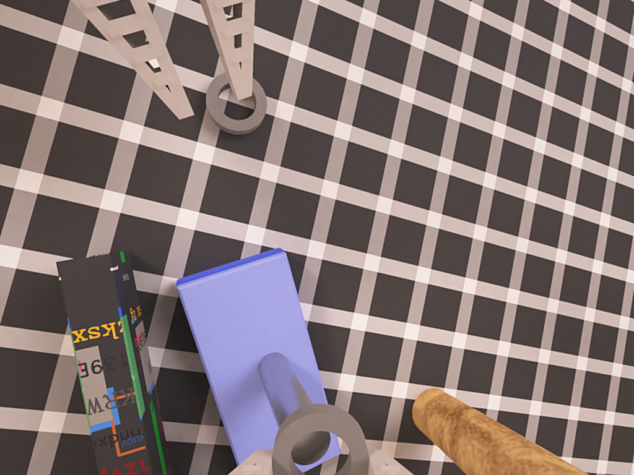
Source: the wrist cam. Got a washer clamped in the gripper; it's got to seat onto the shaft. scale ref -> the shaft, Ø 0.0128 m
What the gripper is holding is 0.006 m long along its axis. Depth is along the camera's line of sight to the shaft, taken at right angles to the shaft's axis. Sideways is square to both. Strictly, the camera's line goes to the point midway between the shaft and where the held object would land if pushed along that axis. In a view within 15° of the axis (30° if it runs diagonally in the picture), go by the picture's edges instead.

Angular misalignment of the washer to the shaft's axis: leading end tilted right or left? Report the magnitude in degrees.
14 deg right
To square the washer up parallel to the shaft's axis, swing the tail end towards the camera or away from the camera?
away
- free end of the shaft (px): [309, 443]
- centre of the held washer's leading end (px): [320, 448]
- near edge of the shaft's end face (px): [300, 425]
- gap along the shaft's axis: 4.1 mm
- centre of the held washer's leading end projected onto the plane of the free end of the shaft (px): [315, 439]
